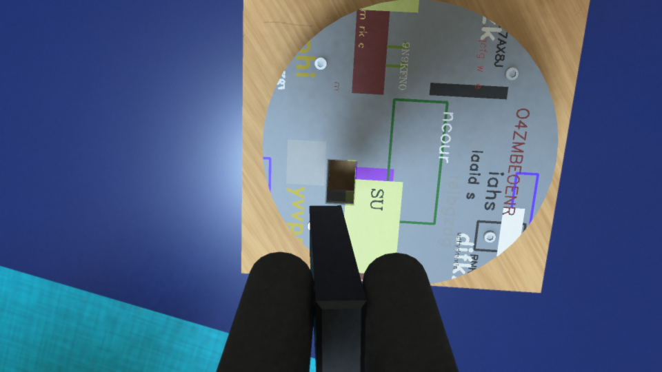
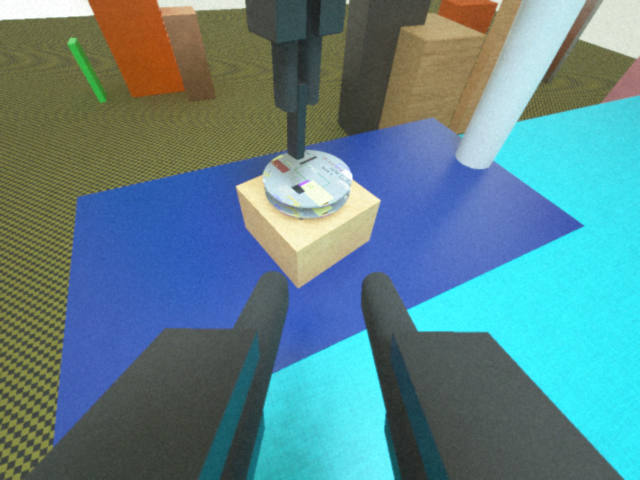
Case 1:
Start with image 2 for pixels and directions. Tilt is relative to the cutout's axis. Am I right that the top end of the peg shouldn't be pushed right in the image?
Yes

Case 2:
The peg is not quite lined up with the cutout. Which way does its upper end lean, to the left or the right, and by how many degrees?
To the right, 2.4°

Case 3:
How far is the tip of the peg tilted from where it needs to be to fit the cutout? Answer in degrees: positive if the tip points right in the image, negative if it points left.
-2.4°

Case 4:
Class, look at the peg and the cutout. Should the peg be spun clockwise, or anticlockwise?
clockwise

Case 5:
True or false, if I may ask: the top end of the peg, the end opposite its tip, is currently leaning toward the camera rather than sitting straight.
False

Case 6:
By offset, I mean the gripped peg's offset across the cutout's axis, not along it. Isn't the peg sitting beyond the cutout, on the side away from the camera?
No

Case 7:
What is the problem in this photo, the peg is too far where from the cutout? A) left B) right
A

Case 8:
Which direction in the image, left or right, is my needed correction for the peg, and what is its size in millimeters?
Right, 1.5 mm

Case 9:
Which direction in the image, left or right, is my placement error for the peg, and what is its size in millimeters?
Left, 1.5 mm
